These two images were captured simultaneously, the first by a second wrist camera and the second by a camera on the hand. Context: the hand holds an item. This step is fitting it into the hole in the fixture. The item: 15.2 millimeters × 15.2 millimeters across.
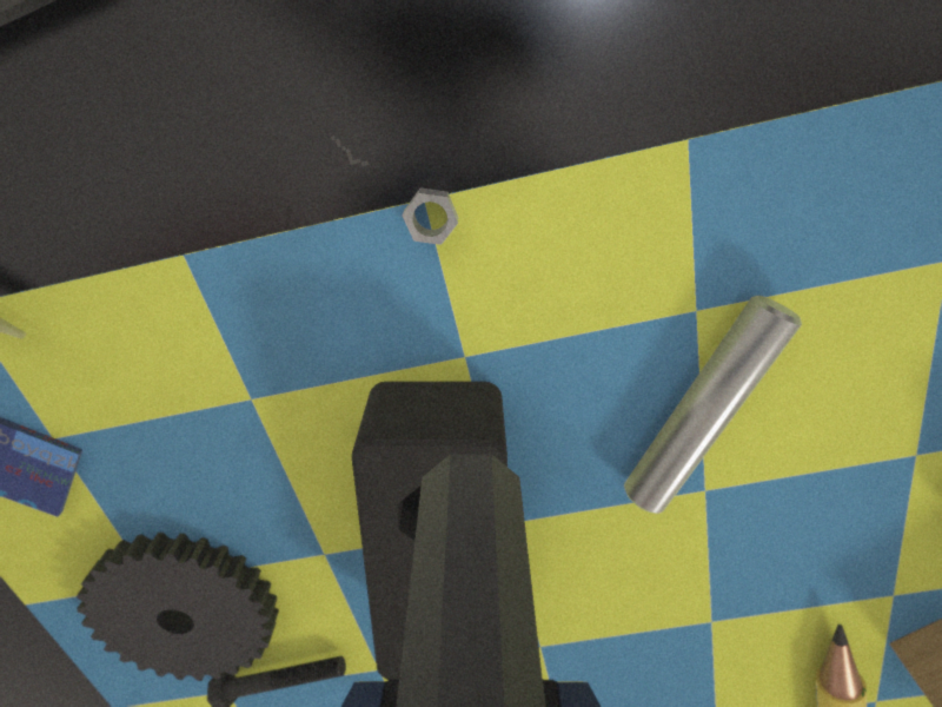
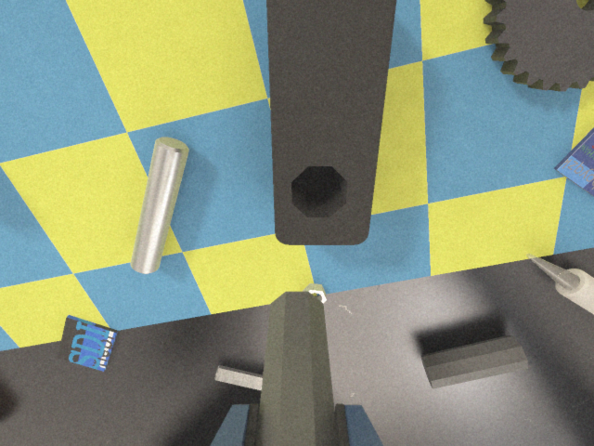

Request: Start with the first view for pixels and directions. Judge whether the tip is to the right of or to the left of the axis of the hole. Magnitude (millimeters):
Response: 5.8 mm right
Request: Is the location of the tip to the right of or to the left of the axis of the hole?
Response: Right
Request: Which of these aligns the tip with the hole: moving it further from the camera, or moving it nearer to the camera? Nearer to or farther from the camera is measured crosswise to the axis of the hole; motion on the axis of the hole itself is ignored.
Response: Further
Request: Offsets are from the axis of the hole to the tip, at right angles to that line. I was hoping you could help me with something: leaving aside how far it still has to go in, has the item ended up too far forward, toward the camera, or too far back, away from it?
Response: forward
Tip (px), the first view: (471, 492)
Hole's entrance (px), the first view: (438, 517)
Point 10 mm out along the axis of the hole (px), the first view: (435, 552)
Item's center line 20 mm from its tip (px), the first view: (471, 598)
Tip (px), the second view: (296, 311)
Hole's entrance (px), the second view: (319, 192)
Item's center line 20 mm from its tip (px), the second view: (296, 371)
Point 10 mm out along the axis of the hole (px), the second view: (321, 206)
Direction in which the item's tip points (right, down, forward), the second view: [0.00, -0.47, 0.88]
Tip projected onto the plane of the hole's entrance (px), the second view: (296, 264)
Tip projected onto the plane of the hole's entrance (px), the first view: (471, 410)
